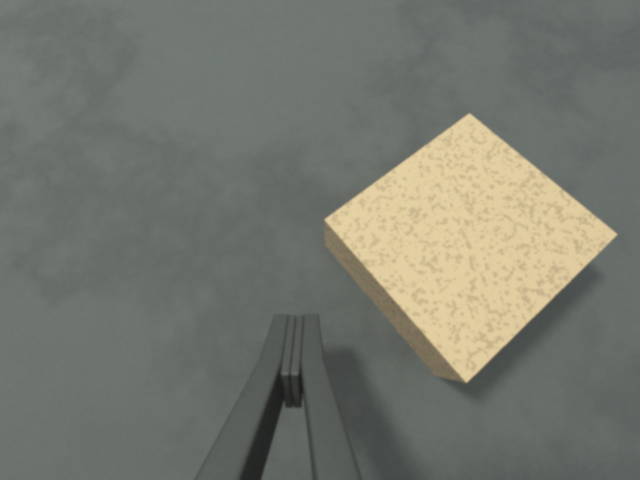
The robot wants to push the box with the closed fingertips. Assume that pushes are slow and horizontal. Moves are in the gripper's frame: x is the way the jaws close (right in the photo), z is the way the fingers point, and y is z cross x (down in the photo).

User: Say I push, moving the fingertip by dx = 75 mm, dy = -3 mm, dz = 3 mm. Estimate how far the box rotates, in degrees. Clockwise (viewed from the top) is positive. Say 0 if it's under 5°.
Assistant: -35

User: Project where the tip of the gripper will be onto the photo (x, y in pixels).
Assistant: (510, 318)

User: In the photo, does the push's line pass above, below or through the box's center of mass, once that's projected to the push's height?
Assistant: Below it

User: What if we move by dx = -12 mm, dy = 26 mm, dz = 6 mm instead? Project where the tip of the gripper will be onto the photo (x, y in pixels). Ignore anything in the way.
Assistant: (272, 364)

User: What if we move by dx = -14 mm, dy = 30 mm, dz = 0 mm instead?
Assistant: (267, 384)

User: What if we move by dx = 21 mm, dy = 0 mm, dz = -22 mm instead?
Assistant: (364, 390)
